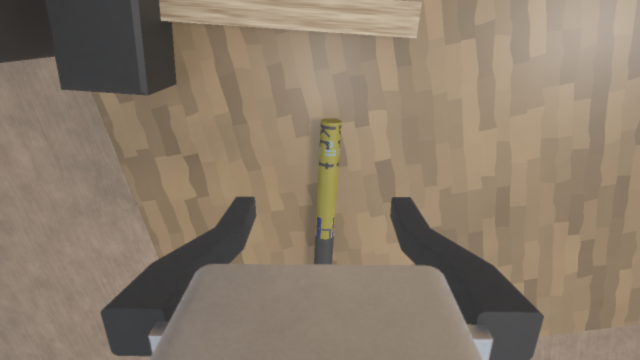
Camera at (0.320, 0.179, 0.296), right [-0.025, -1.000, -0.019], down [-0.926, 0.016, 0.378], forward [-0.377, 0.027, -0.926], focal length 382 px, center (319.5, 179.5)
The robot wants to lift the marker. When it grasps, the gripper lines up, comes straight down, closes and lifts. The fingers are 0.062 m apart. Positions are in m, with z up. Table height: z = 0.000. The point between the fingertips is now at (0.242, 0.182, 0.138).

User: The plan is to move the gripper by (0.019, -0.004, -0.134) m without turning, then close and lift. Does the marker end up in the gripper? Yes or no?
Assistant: No
